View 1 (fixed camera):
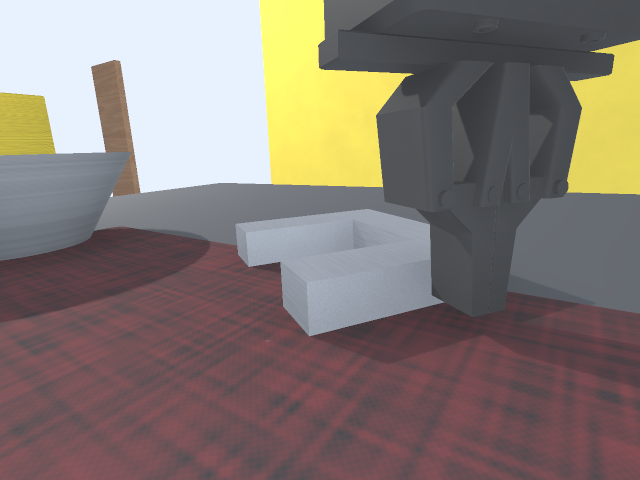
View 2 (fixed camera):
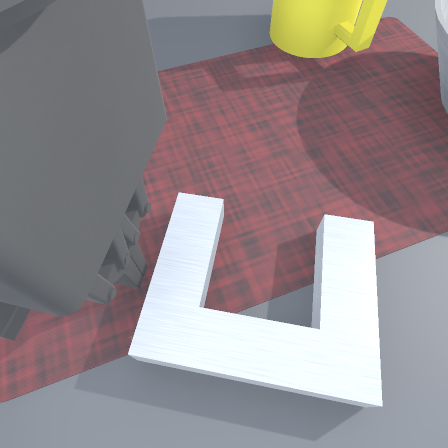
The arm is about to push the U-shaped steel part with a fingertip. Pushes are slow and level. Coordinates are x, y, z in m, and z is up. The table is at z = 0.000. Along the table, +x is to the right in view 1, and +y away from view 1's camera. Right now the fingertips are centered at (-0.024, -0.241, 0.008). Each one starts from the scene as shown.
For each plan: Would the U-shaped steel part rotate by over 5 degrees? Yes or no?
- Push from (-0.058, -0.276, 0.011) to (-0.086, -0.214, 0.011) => Yes
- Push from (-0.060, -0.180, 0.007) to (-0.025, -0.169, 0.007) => No
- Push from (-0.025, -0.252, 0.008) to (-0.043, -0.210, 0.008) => No
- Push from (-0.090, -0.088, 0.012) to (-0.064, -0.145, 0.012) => No
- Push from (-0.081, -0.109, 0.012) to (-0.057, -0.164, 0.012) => No
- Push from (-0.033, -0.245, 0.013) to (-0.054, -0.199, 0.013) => Yes
